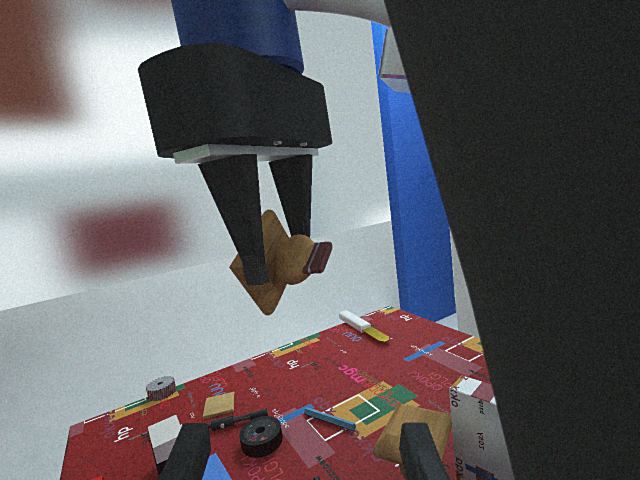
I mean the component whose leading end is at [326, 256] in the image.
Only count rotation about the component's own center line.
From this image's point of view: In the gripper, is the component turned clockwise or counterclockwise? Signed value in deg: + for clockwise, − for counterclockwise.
-30

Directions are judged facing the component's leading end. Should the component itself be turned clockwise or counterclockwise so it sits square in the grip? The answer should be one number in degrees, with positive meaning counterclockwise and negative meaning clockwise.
-30

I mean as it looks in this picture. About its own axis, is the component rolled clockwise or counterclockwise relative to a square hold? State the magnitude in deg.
Counterclockwise, 30 degrees
